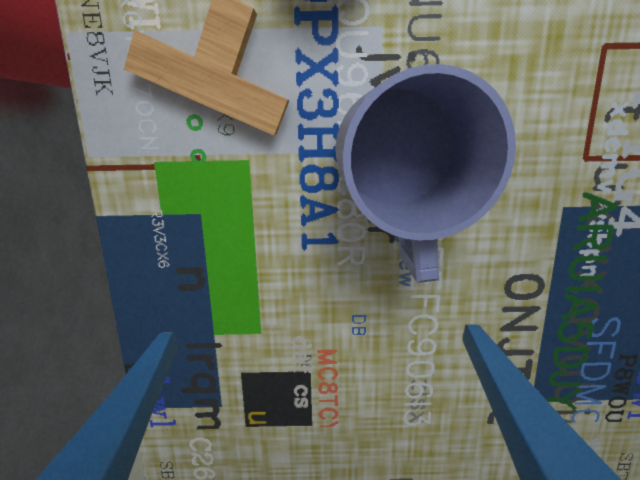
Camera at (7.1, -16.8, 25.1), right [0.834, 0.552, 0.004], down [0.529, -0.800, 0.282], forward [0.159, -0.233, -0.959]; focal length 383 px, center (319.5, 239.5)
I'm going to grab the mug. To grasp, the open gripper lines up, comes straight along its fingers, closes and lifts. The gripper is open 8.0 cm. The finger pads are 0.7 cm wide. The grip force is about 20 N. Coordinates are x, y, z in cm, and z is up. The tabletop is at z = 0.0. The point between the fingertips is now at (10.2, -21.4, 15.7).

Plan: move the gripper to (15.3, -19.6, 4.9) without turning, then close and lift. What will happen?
It's held firmly, and lifts cleanly.

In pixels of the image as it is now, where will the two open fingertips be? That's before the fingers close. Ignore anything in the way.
(342, 257) and (485, 253)

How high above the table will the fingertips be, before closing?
4.9 cm

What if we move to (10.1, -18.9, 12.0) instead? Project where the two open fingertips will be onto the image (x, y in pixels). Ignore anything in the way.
(244, 230) and (470, 224)

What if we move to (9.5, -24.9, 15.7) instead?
(99, 414) and (369, 408)
